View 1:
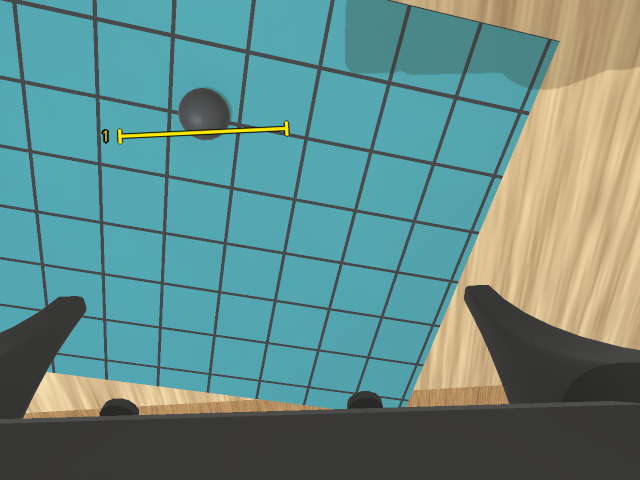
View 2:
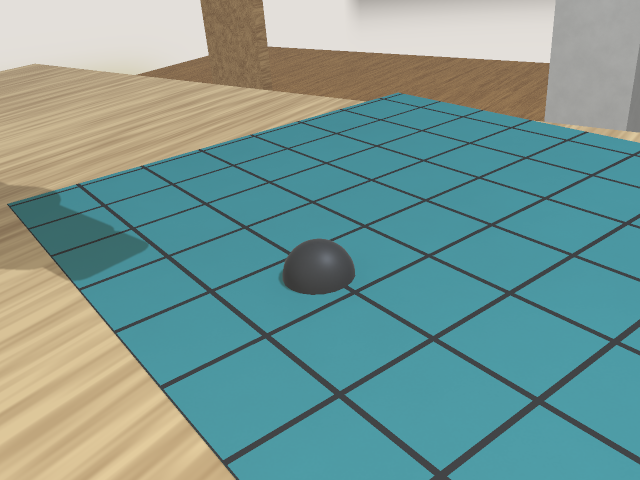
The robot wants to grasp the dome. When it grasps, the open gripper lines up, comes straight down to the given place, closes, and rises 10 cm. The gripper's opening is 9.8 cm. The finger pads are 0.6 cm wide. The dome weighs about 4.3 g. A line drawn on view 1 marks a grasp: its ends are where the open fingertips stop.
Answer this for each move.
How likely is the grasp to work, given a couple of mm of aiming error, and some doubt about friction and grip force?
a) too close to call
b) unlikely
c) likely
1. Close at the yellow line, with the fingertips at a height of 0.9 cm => b
